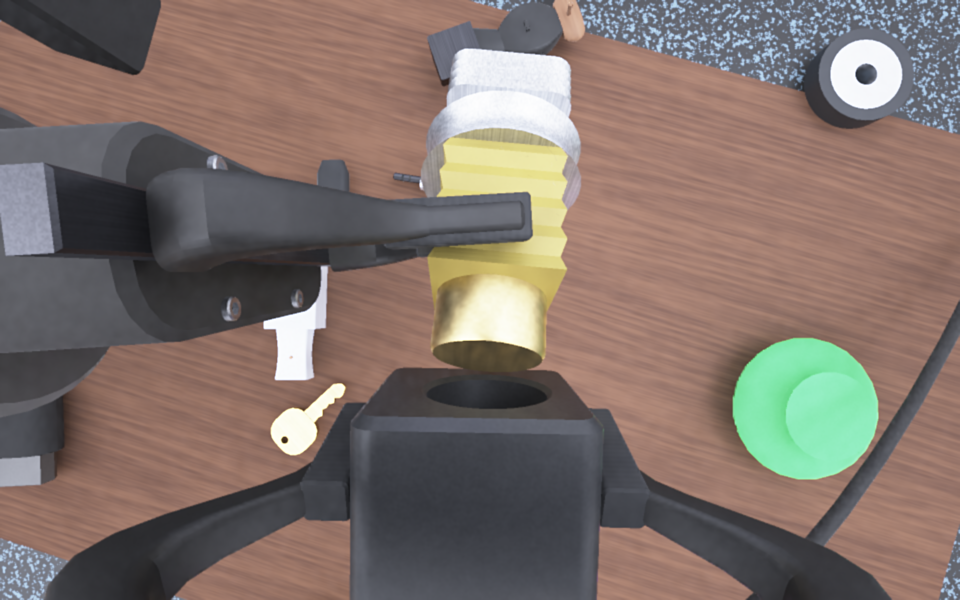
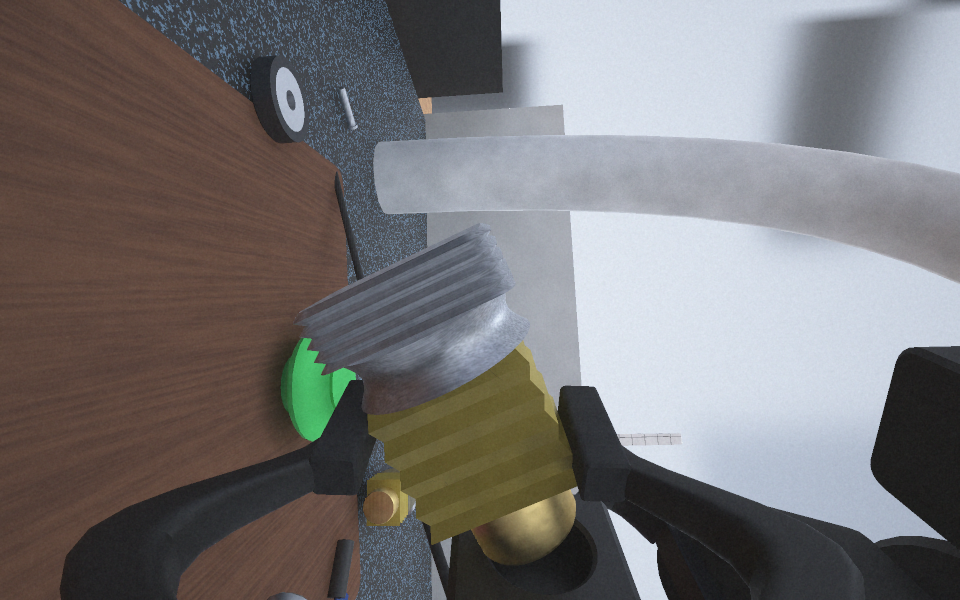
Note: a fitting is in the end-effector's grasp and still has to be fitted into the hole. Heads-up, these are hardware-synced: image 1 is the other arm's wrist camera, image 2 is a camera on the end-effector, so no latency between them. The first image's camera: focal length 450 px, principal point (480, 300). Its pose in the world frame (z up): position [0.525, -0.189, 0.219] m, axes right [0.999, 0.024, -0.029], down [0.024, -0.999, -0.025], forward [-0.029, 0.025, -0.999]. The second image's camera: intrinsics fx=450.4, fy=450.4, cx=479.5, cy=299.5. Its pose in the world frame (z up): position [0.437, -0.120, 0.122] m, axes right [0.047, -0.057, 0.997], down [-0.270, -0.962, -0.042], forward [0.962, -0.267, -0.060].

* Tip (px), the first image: (487, 357)
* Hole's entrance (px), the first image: (486, 389)
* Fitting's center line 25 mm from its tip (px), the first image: (494, 253)
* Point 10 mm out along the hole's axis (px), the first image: (487, 340)
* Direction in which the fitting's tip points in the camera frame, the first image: [-0.08, 0.91, -0.40]
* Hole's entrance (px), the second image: (540, 544)
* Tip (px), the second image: (528, 523)
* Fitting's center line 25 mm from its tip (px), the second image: (483, 433)
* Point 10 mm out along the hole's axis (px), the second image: (543, 508)
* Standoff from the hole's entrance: 5.9 mm
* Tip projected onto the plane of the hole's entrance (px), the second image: (527, 543)
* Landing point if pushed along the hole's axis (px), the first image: (486, 385)
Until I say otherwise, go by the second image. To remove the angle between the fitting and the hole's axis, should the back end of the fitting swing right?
Yes
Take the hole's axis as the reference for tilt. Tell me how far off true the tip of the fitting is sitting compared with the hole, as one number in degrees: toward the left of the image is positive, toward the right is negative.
-27°
